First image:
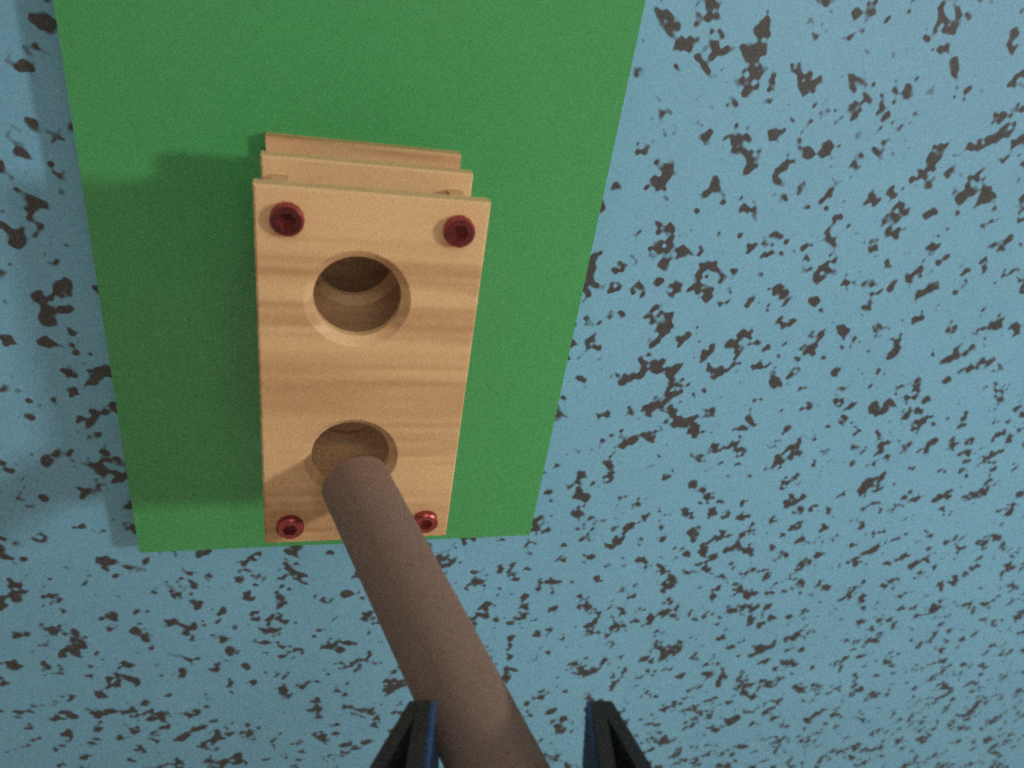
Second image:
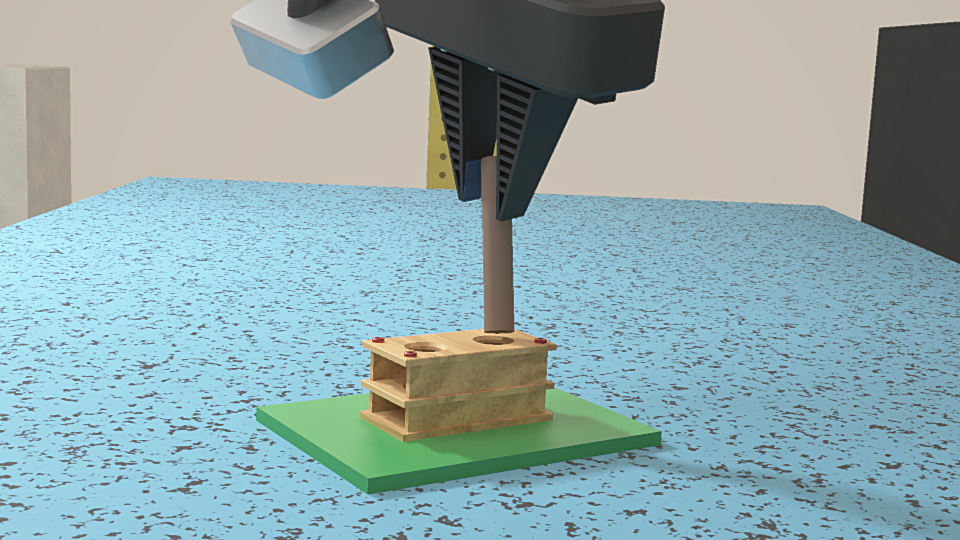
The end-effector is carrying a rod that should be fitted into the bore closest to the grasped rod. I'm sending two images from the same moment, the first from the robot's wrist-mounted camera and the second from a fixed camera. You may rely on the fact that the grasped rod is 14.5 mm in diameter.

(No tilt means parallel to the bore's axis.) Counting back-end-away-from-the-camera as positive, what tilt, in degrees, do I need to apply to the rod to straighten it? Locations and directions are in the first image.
-9 degrees
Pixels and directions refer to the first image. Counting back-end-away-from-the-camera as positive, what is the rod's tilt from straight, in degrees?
9 degrees
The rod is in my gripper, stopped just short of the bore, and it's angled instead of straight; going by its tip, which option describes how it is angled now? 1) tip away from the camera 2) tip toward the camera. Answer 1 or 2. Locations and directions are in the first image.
2
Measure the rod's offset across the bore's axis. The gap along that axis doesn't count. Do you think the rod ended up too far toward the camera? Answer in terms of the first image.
No
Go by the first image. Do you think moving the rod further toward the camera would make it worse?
No
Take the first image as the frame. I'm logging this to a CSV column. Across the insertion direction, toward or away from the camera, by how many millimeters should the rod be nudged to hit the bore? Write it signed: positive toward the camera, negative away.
3.8
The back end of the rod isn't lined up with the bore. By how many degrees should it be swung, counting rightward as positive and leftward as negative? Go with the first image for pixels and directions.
-17°
